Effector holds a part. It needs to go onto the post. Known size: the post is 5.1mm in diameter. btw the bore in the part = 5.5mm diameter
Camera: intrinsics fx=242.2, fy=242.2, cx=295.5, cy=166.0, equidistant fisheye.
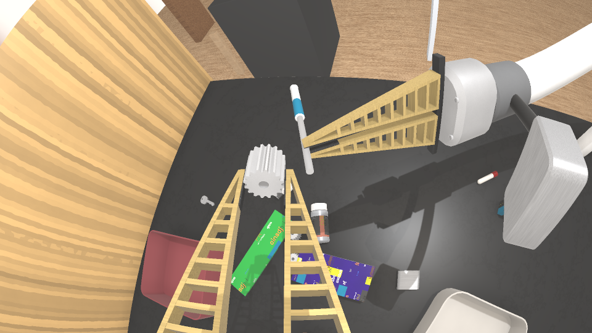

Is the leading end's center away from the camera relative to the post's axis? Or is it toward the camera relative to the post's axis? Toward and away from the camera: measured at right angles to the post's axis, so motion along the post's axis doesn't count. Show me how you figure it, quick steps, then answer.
Leading end at (267, 158), post at (310, 171)
Gap along the axis ≈ 1.0 mm
Pushed straight on, it lands at (267, 157)
Its miss has a component of 17.9 px toward the camera
Scale that way ≈ 1.23 px/mm
Offset = 17.9 / 1.23 = 14.6 mm
So: toward
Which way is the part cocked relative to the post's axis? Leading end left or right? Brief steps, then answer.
Leading end at (267, 158)
20 mm back along its center line: (263, 183)
If it were straight, that would be at (266, 182)
The difference has a component of 2.9 px left
At about 1.86 px/mm, that's 2.9 / 1.86 = 1.6 mm
Its rear end leans asin(1.6 / 20) = 5° that way, so its leading end points right
So: right
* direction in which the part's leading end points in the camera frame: [0.00, -0.68, 0.74]
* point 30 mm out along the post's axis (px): (316, 207)
